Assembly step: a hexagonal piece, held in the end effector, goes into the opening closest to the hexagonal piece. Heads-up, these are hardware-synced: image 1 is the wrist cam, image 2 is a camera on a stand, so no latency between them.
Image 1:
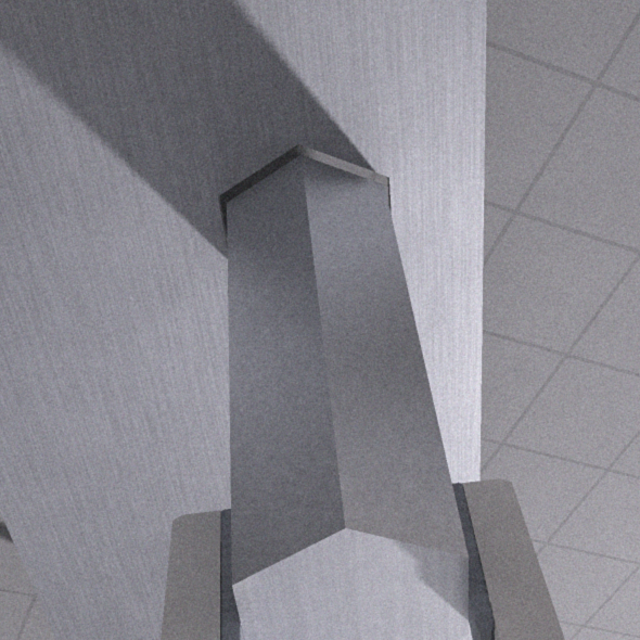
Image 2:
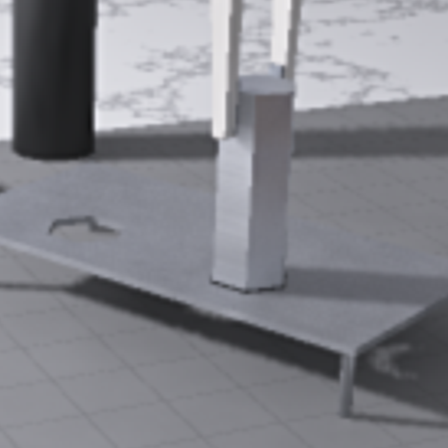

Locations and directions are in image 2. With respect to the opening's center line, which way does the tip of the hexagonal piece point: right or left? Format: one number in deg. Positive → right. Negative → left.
0

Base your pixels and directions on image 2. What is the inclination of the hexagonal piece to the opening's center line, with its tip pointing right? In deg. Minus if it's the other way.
0

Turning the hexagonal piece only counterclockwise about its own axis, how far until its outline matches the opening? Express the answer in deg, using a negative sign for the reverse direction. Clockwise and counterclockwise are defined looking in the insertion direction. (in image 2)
0

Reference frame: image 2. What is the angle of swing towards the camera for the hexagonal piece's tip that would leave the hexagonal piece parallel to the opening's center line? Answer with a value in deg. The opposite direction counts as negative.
0

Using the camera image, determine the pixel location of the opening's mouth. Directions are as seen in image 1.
[308, 227]

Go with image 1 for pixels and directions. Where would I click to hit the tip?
[309, 230]

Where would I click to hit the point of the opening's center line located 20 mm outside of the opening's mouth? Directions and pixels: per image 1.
[316, 302]

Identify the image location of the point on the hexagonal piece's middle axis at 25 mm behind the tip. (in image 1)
[321, 328]

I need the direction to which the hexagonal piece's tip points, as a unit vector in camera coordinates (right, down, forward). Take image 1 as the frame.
[-0.08, -0.63, 0.78]

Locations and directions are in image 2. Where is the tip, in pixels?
[249, 275]

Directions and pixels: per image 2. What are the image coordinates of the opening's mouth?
[249, 278]

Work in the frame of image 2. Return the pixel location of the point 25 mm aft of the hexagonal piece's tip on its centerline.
[252, 212]

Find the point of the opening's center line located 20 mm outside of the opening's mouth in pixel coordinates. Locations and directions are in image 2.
[251, 228]

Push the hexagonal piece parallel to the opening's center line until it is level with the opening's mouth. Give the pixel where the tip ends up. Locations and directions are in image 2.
[248, 278]

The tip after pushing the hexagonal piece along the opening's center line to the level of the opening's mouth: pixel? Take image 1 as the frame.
[309, 227]
